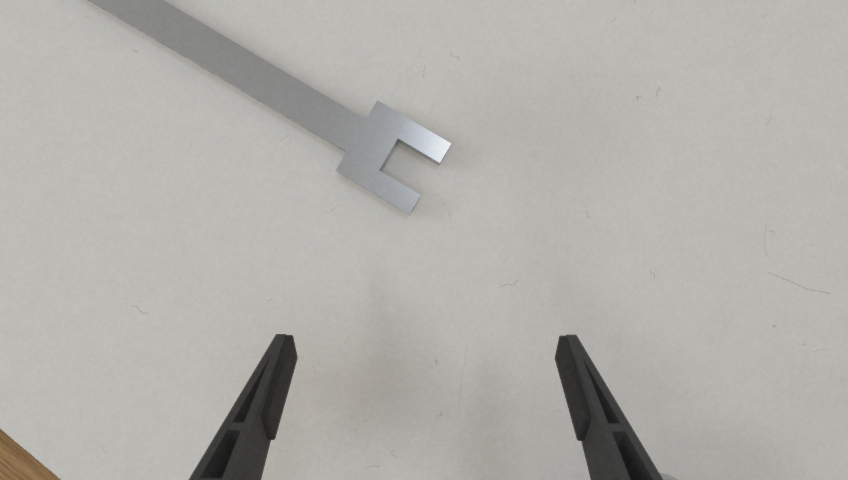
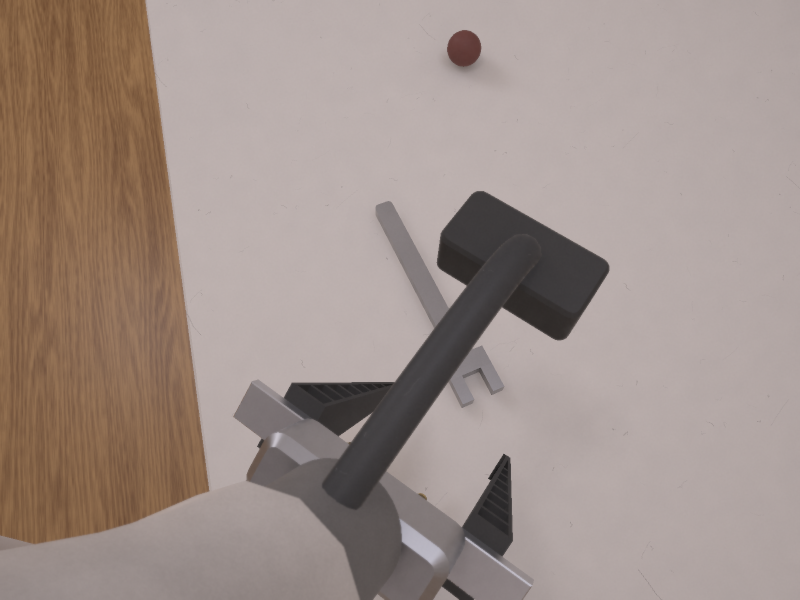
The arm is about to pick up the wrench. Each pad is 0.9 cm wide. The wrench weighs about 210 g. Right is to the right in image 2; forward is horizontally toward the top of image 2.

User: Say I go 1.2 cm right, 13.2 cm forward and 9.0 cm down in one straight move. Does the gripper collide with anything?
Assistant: Yes
